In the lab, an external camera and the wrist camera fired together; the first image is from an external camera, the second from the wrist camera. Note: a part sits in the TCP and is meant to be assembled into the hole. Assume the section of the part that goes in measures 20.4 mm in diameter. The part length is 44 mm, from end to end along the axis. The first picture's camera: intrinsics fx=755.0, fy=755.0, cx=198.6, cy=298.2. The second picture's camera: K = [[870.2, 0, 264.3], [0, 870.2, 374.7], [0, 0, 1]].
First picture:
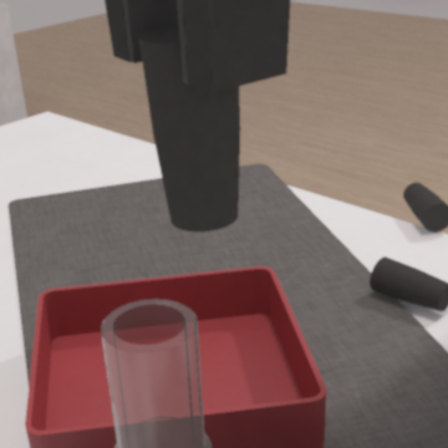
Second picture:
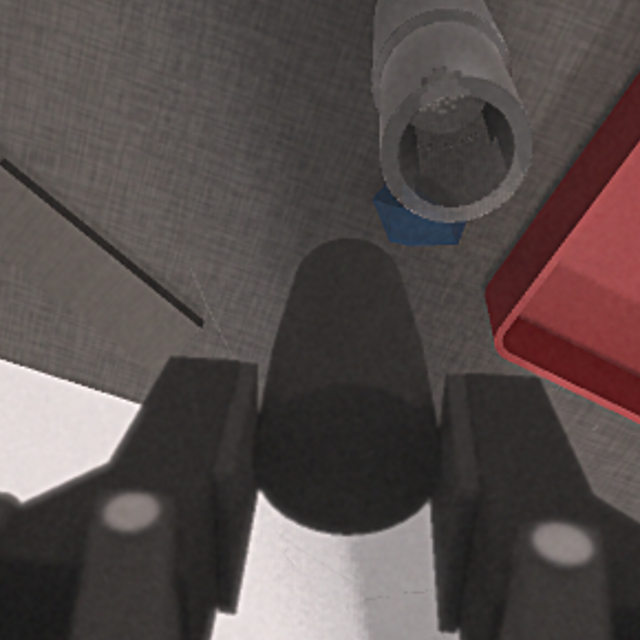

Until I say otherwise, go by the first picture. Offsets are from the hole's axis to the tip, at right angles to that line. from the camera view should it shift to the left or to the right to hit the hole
to the left
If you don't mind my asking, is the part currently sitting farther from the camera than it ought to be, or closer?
closer
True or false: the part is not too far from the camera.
True
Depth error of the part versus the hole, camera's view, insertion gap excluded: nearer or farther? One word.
nearer
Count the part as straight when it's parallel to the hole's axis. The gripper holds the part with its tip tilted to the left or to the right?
The tip is tilted to the right.
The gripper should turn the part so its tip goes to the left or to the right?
So the tip goes to the left.
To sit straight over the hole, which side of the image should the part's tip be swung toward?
Left
